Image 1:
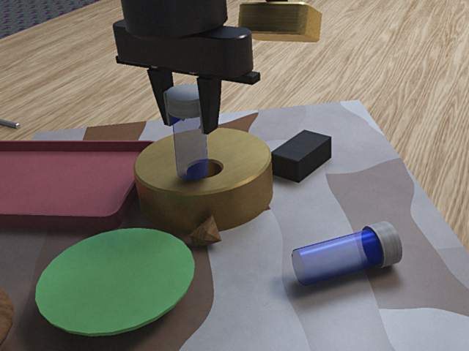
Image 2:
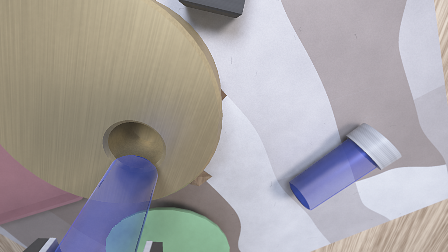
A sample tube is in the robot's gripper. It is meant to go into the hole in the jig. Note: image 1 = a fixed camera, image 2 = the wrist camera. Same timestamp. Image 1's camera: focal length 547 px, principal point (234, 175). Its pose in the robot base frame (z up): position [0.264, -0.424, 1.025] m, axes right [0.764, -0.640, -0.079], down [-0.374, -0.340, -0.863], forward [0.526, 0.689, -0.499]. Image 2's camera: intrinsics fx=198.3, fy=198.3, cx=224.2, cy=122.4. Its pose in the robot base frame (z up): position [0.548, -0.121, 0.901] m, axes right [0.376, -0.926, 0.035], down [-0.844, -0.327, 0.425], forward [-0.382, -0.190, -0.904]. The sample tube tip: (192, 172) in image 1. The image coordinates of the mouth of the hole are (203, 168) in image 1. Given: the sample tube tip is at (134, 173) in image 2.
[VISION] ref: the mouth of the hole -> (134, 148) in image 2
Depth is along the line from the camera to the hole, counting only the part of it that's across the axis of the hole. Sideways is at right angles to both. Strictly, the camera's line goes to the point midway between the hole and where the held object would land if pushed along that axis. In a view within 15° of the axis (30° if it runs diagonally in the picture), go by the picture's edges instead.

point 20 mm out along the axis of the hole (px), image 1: (201, 146)
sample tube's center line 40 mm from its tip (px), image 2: (101, 246)
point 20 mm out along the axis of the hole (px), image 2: (117, 173)
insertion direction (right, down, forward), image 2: [-0.03, -0.43, 0.90]
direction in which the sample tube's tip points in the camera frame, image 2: [-0.11, -0.43, 0.89]
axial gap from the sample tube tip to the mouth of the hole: 3.2 mm
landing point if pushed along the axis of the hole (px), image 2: (136, 169)
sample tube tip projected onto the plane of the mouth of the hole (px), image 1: (193, 176)
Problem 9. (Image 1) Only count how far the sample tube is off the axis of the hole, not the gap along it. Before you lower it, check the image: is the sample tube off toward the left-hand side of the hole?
Yes
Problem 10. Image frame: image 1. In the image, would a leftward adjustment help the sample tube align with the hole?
No
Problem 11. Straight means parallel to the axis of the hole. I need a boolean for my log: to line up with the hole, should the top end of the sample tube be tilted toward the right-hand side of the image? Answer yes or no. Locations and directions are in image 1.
no
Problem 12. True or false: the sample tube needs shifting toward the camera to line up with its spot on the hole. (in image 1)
False
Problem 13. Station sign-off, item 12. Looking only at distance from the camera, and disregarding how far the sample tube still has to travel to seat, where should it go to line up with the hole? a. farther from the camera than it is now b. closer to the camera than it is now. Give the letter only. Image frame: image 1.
a
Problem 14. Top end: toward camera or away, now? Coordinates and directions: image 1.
toward
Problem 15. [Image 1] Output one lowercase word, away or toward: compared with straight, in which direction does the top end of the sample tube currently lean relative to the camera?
toward
